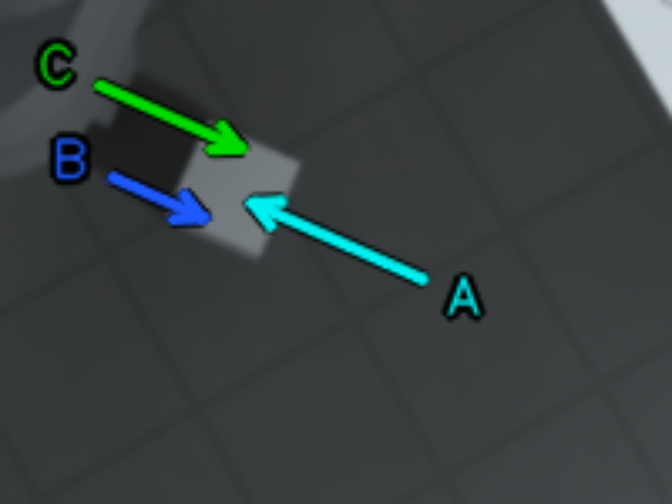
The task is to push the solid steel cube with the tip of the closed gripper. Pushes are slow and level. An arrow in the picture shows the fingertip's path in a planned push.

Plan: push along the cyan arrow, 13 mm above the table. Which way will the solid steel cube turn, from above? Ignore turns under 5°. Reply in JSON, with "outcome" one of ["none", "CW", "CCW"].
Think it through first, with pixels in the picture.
The push goes from [423, 279] to [251, 202].
In the picture, it goes mostly left.
The center of mass is at [233, 194].
The push's line passes through the center of mass.
Pushing left, through the center of mass, slides it with almost no turn.
Answer: {"outcome": "none"}
